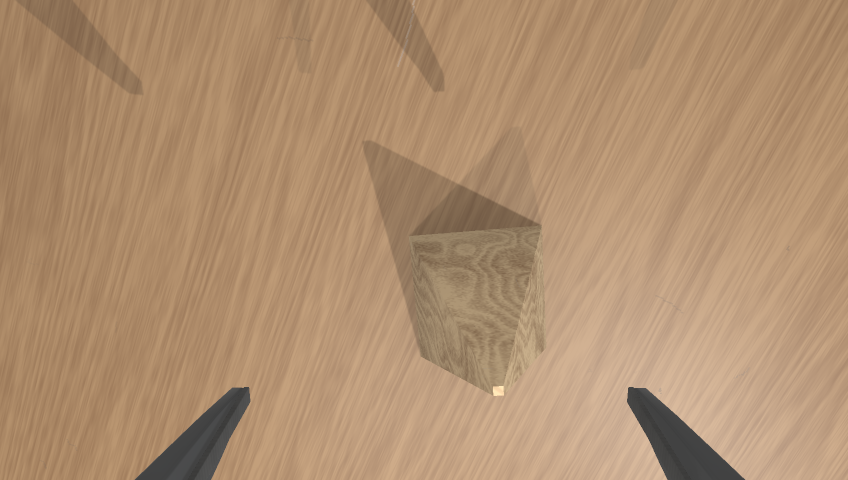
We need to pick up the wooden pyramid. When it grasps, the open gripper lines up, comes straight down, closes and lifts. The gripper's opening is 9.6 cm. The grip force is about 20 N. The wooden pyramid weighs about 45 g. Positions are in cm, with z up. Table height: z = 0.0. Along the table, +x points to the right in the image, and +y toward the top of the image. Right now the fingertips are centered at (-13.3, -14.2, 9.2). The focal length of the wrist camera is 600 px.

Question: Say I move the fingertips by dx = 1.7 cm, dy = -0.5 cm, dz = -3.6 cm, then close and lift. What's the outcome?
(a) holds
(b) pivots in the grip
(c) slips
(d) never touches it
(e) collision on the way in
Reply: a

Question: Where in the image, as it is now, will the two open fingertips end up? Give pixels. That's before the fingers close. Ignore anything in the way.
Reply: (340, 350) and (645, 350)

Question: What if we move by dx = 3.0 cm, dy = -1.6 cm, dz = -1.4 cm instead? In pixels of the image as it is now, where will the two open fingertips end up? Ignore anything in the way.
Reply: (372, 418) and (712, 419)

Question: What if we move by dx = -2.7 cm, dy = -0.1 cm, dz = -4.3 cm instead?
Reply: (207, 328) and (502, 328)
